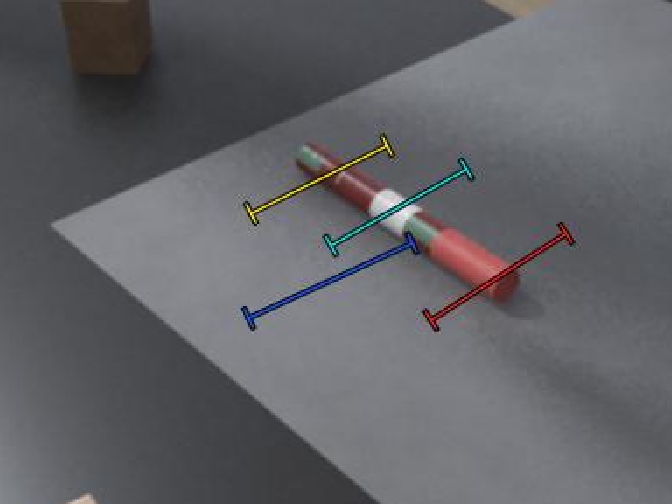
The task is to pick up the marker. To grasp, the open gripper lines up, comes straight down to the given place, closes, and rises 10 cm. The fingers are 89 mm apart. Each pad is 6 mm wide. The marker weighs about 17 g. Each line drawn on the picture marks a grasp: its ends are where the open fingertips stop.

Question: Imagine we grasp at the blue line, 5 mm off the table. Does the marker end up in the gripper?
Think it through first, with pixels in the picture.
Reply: Open fingertips: (248, 318) and (412, 243)
Way in: a finger hits the marker at (418, 217).
Answer: No.
